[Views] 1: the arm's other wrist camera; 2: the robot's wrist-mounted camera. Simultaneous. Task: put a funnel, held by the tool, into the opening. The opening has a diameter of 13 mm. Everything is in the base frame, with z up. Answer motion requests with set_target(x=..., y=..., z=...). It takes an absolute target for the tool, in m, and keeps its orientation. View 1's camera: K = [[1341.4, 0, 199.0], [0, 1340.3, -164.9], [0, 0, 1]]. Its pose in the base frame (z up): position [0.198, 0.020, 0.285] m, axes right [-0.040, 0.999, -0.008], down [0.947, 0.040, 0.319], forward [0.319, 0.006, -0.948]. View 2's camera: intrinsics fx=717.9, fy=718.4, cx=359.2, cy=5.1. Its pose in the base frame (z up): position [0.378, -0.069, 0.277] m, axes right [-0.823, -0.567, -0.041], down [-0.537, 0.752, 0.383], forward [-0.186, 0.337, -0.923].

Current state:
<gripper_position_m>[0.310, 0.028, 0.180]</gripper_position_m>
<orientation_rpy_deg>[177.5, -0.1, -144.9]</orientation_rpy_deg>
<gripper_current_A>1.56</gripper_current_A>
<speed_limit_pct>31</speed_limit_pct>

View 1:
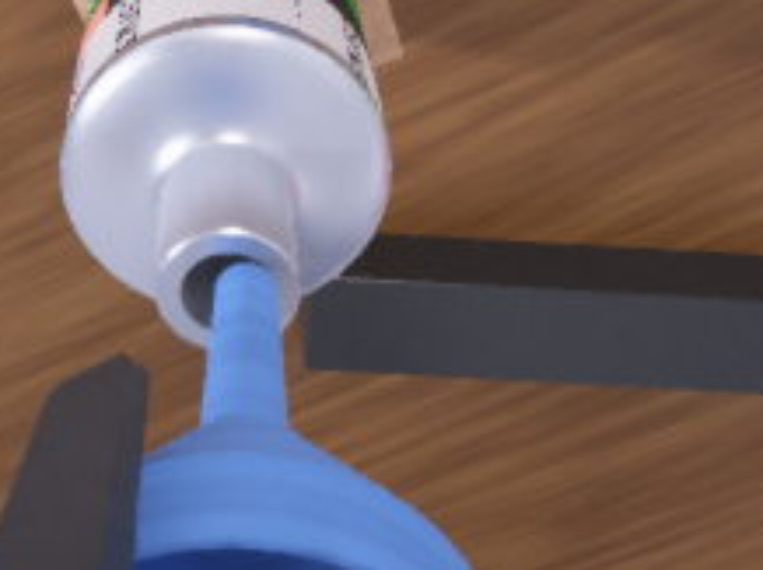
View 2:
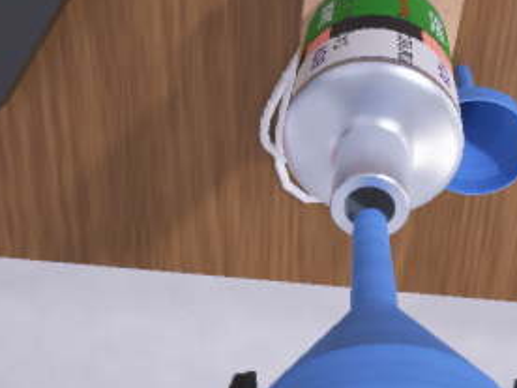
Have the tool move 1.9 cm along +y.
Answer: set_target(x=0.310, y=0.047, z=0.180)
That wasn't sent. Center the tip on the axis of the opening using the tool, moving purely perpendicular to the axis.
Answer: set_target(x=0.312, y=0.026, z=0.180)
